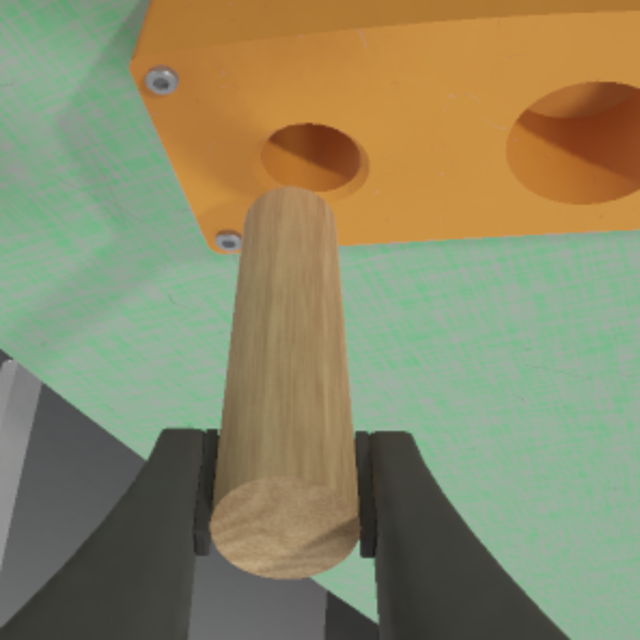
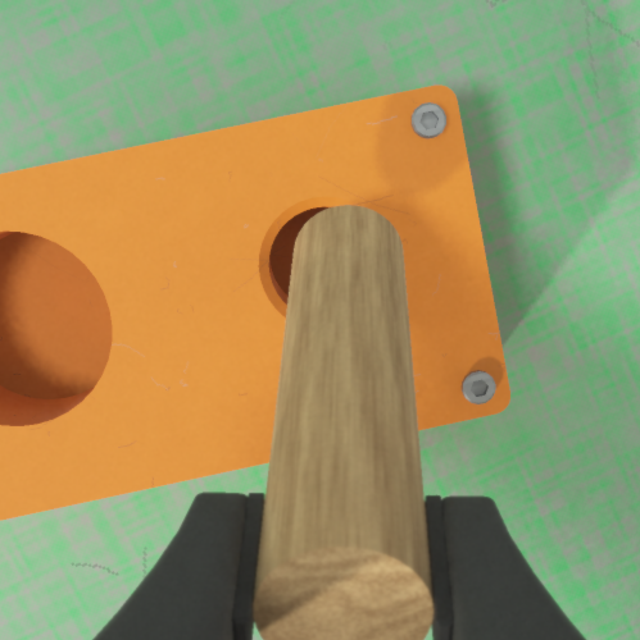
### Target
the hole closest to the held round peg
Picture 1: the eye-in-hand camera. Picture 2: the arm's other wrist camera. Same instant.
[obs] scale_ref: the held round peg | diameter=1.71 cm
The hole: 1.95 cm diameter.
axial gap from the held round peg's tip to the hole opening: 14.3 mm

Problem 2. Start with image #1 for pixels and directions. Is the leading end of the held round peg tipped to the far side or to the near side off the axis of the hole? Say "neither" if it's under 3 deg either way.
far side
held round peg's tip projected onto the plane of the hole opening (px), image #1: [295, 172]
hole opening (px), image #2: [326, 264]
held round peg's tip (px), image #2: [348, 255]
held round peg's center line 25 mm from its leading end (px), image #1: [288, 299]
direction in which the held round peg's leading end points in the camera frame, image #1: [0.01, -0.54, 0.84]
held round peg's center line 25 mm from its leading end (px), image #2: [347, 338]
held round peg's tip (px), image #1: [289, 229]

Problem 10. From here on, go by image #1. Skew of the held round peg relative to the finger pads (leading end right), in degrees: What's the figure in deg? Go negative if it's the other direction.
0.0
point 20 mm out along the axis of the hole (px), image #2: [332, 271]
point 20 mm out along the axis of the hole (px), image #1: [303, 247]
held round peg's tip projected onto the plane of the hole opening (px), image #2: [343, 251]
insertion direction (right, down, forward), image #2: [-0.07, -0.15, 0.99]

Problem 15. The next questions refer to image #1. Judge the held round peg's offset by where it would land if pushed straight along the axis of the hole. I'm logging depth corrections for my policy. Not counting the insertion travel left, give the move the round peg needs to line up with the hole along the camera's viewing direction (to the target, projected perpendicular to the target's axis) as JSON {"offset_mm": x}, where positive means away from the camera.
{"offset_mm": -2.3}

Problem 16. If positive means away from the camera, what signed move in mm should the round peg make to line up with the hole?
-2.3 mm
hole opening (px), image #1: [310, 165]

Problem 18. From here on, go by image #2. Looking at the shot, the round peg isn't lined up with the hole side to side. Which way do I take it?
Left

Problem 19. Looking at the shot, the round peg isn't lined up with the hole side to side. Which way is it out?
Right
